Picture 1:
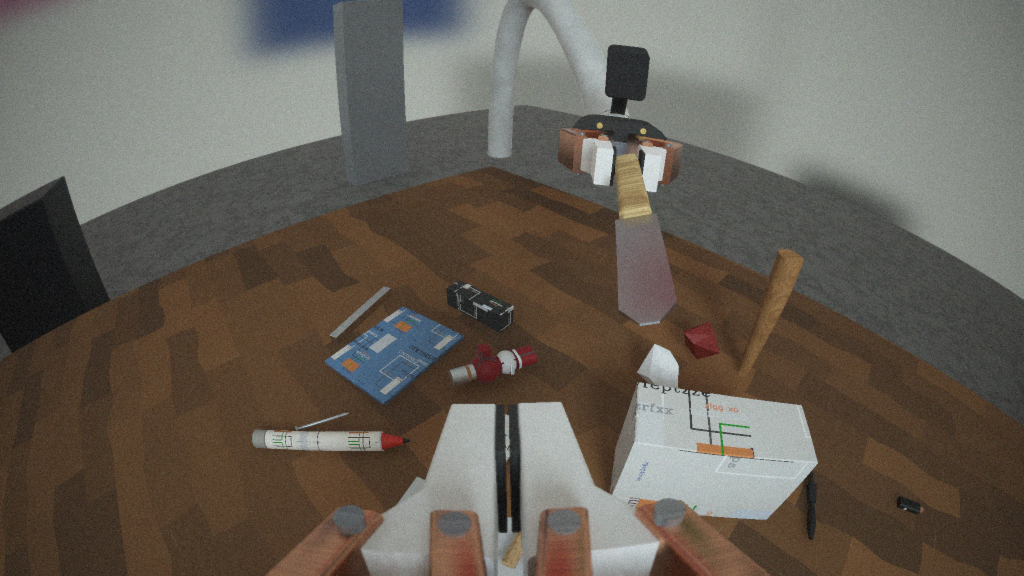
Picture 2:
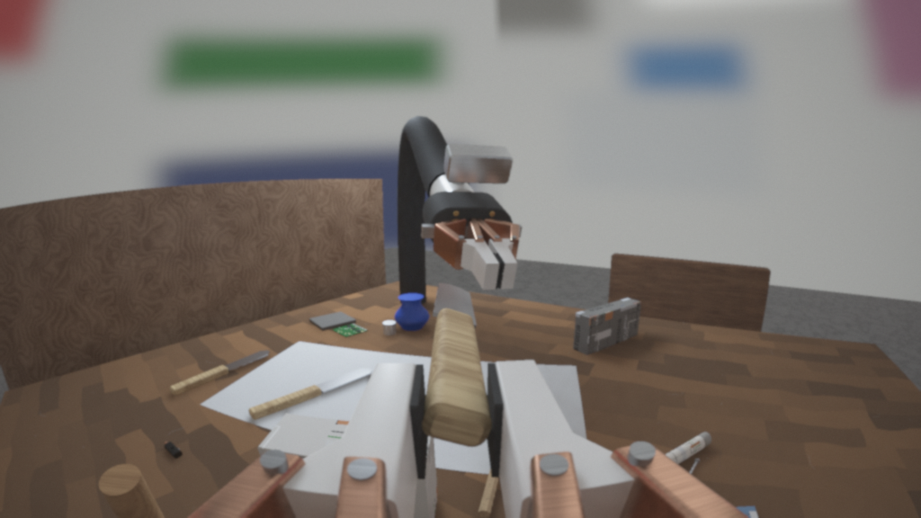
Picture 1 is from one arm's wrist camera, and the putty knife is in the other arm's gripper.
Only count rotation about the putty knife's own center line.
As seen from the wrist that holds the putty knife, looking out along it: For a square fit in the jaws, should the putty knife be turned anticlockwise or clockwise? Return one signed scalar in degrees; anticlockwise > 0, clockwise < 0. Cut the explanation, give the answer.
+19
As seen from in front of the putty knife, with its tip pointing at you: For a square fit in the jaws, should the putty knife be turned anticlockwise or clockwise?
Clockwise
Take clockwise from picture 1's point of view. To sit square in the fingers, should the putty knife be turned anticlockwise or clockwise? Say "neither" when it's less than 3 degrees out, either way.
Clockwise
